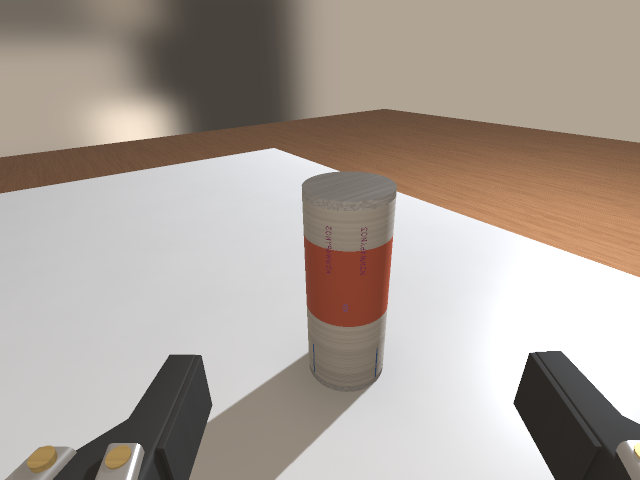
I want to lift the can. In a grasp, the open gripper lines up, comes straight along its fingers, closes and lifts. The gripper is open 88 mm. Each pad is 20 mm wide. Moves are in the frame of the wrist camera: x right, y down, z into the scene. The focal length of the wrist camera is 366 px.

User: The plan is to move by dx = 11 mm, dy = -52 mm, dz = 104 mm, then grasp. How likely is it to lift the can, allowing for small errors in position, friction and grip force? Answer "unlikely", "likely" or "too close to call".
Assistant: too close to call

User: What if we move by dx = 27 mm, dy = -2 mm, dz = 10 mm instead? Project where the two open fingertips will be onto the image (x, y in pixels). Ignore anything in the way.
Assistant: (304, 360) and (589, 358)

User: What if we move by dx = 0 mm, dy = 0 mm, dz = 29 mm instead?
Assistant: (231, 350) and (476, 347)
